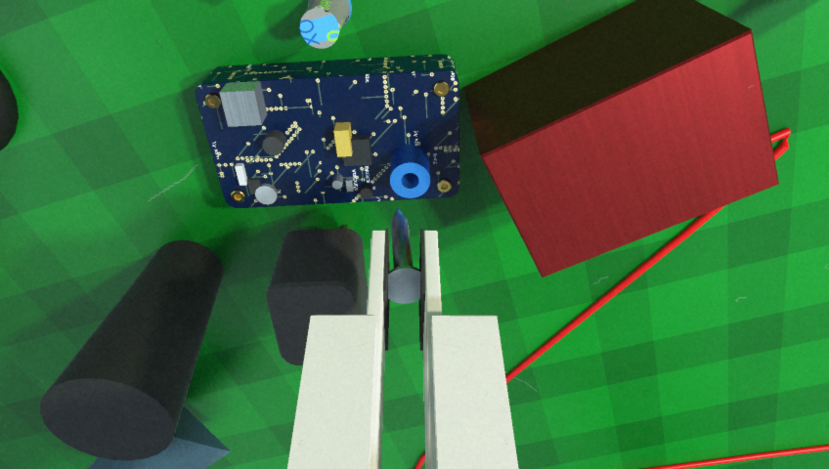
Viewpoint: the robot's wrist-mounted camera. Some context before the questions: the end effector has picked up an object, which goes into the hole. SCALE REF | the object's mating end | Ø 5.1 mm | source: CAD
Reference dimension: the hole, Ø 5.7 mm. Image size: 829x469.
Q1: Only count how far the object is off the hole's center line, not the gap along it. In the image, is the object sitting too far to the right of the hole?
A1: No

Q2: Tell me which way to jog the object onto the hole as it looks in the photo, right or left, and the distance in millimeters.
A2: Right, 3.7 millimeters

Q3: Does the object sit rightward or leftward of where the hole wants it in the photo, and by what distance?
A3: Leftward, 3.7 mm

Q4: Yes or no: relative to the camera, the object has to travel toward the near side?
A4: Yes

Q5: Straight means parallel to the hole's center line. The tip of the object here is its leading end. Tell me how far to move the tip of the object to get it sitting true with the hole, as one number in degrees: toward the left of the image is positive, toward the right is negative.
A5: -3°

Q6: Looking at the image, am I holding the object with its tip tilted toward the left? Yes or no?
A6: Yes

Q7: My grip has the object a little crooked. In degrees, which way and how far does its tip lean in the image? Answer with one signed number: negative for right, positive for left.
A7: 3°
